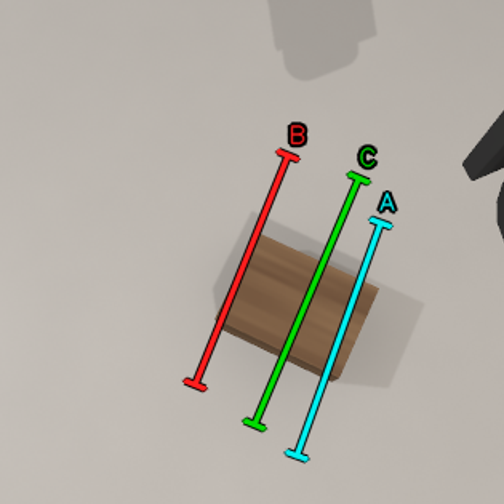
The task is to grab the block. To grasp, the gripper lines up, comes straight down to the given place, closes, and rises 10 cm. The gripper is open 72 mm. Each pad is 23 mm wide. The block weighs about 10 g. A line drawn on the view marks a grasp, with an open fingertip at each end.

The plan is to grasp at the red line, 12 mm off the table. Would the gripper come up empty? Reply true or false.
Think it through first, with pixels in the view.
Open fingertips: [195, 384] and [288, 155]
Way in: clear.
The fingers overlap it by 5 mm from their tips.
Width at the pads: 28 mm
Once gripped, the pads press on it head-on.
Weight: about 10 g
Center of mass: [295, 309], 14 mm horizontally from the middle of where it's gripped
The pads can hold that.
Answer: false
